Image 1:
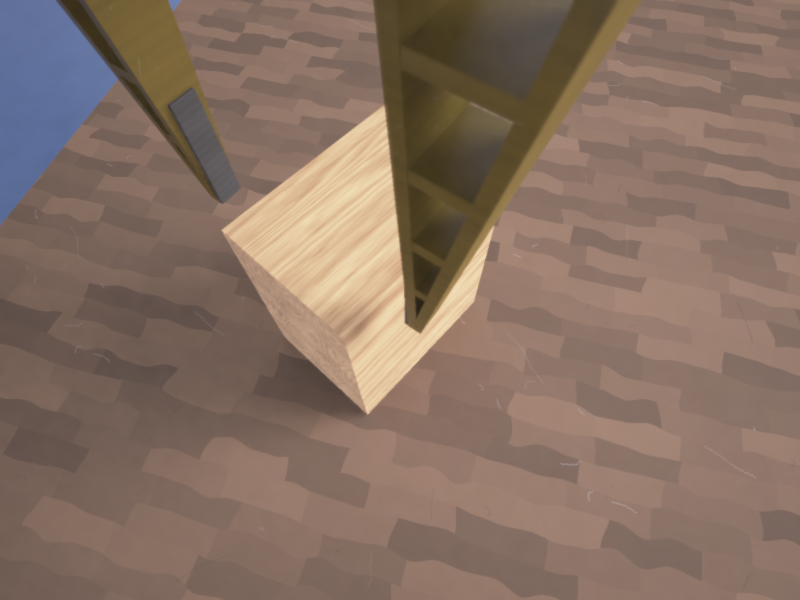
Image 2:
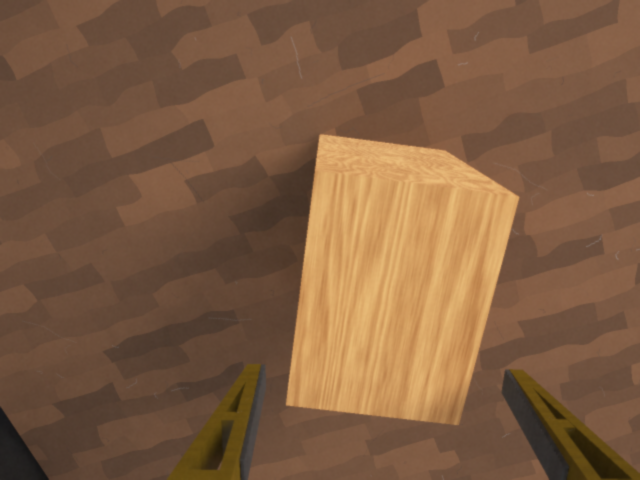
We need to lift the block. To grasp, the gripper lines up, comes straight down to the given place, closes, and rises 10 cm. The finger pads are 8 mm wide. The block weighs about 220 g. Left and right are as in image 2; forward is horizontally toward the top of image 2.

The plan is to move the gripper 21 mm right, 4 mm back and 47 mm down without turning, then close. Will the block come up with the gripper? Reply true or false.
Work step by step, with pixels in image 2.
Open fingertips: (332, 316) and (513, 320)
Their height above the table: 41 mm
Way in: a finger hits the block at (333, 375).
Answer: false
